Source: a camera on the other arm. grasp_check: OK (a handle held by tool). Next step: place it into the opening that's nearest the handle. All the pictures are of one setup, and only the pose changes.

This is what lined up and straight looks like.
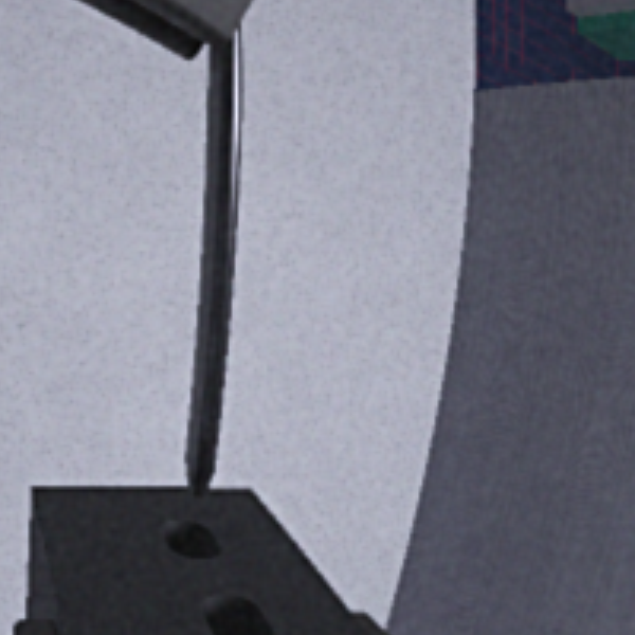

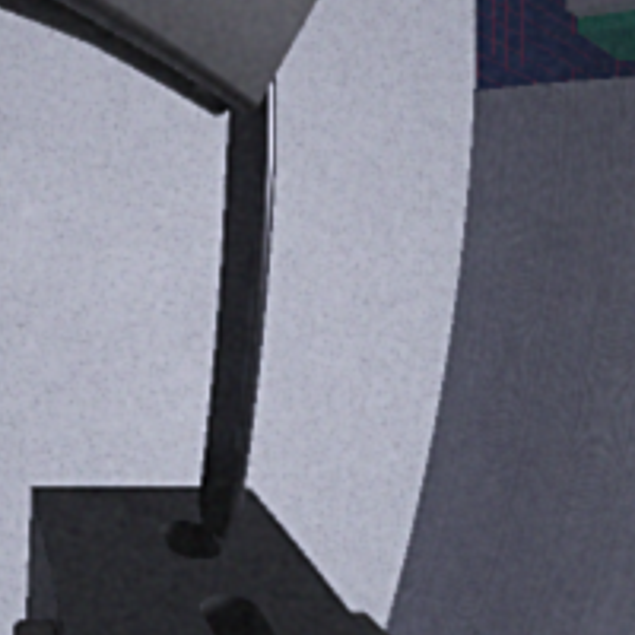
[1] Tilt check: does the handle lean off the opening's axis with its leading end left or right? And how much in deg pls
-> 0°
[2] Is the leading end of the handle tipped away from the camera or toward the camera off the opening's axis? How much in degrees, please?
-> 0°
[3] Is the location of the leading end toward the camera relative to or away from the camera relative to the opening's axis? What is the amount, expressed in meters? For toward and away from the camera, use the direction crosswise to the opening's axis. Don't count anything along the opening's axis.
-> away, 0.0033 m
